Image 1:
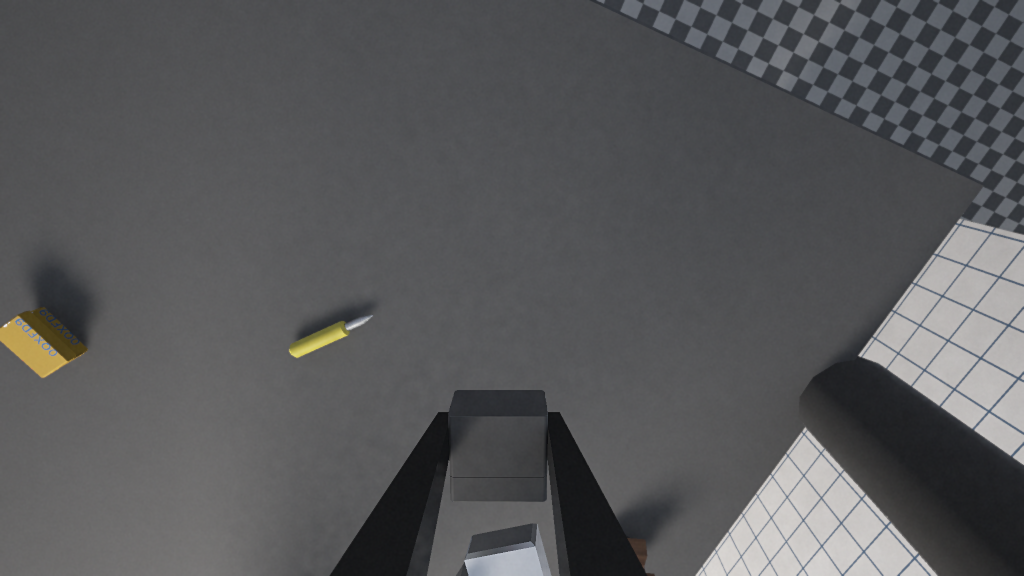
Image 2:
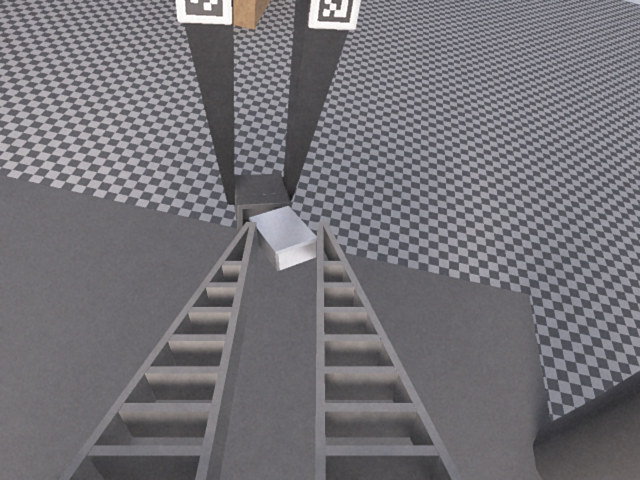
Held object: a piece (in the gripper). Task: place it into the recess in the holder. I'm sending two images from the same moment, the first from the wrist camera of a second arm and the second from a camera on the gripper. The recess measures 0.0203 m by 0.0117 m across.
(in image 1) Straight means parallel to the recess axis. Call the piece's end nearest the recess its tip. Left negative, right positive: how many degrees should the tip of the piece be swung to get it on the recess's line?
15°
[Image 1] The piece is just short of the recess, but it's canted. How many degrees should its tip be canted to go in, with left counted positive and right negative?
-15°
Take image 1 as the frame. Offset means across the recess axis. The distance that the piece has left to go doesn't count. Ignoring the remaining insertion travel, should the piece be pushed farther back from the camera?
Yes.
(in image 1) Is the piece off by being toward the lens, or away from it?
Toward the lens, 8 mm.
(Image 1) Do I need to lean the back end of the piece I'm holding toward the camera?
No.
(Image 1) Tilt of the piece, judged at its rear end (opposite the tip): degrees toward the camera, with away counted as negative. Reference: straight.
8°
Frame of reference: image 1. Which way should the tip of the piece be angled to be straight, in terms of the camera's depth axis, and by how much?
Toward the camera, 8°
